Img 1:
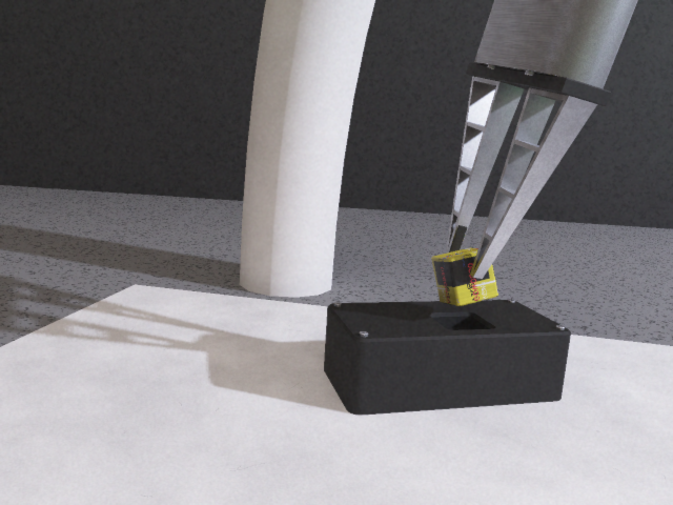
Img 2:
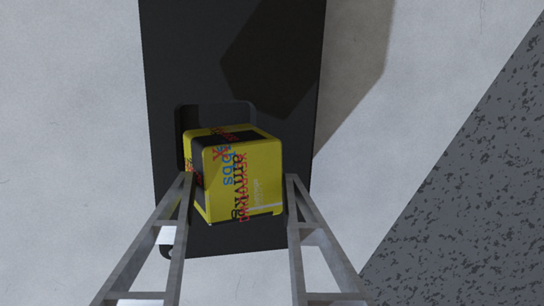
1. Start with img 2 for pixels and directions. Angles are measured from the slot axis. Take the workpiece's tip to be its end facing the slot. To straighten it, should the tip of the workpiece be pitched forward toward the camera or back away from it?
The tip should be pitched forward toward the camera.
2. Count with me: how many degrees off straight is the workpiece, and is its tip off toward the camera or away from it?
10.4 degrees, away from the camera.
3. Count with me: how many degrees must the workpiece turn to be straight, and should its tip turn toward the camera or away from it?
10.4 degrees, toward the camera.
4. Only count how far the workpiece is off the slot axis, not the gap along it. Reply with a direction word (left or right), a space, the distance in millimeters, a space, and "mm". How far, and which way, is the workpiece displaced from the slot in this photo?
left 0.6 mm
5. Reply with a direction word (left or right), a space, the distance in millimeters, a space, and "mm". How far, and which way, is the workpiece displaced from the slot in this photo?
left 0.6 mm
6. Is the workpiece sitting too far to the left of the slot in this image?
Yes
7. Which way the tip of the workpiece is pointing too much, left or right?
It points too much to the left.
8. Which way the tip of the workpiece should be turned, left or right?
It should be turned to the right.
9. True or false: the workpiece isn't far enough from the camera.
False
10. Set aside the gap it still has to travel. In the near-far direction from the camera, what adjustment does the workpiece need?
Move it nearer the camera.
